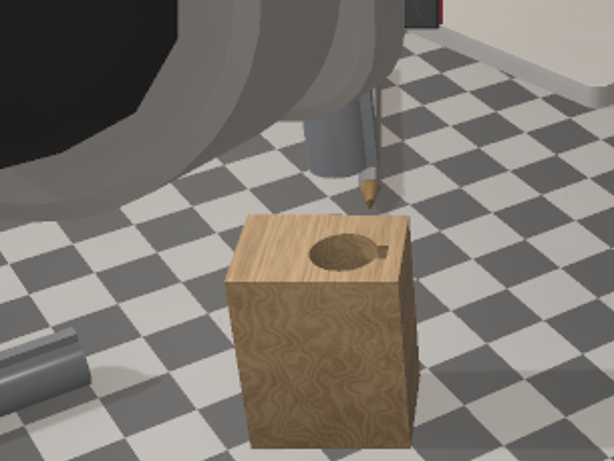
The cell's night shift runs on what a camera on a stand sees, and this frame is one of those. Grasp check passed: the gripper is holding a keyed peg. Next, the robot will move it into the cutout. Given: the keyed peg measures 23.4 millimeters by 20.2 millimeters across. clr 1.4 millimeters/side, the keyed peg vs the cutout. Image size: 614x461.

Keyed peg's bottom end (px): (339, 164)
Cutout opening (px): (343, 252)
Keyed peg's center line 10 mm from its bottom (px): (335, 137)
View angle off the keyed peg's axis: 64°
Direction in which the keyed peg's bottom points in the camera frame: [0.01, 0.86, 0.51]
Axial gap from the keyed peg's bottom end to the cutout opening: 25 mm
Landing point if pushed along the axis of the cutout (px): (345, 227)
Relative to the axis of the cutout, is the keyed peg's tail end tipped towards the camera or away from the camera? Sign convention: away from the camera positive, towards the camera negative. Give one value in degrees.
3
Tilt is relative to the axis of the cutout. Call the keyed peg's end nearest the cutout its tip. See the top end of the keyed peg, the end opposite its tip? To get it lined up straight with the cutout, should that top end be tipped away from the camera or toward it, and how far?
Toward the camera, 3 degrees.
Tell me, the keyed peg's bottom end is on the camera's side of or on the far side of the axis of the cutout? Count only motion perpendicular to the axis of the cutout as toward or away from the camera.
Far side
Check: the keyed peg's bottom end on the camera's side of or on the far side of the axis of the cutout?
Far side
